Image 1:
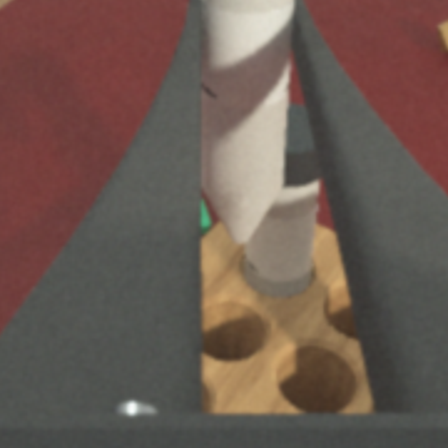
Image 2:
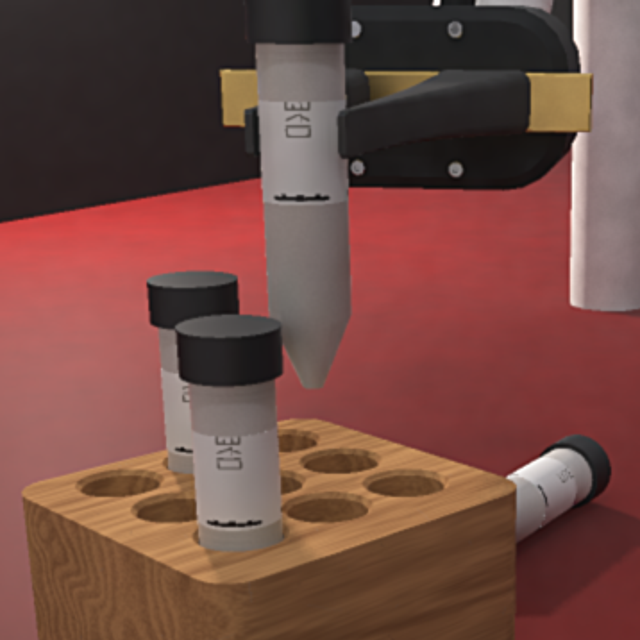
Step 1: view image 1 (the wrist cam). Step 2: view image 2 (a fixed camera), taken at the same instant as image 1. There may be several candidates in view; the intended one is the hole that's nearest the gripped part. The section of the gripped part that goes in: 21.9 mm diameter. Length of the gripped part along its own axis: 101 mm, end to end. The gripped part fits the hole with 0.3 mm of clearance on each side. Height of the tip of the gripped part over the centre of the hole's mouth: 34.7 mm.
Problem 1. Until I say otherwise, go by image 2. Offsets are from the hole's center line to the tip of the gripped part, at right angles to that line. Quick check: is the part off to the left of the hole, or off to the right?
It's off to the left.
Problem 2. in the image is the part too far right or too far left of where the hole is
too far left
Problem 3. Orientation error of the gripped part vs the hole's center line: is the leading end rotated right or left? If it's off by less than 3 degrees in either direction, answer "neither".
neither
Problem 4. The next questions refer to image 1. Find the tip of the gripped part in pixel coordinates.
(239, 236)
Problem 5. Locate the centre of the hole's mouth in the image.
(228, 326)
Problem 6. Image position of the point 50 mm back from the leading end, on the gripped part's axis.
(244, 84)
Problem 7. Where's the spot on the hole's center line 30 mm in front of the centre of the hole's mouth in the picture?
(230, 251)
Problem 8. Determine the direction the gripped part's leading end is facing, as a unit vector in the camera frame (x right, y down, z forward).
[0.00, 0.89, 0.45]
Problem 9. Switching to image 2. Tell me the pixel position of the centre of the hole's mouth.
(327, 506)
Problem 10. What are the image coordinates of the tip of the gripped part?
(313, 386)
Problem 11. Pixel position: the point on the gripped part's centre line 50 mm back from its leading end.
(305, 198)
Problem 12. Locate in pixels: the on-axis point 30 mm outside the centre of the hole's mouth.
(323, 402)
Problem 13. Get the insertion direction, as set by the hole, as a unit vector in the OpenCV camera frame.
[0.00, 0.94, 0.33]
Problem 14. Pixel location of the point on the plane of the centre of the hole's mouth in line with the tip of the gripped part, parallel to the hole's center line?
(318, 507)
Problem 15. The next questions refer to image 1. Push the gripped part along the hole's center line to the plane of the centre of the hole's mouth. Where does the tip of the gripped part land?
(236, 324)
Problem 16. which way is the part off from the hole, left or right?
right
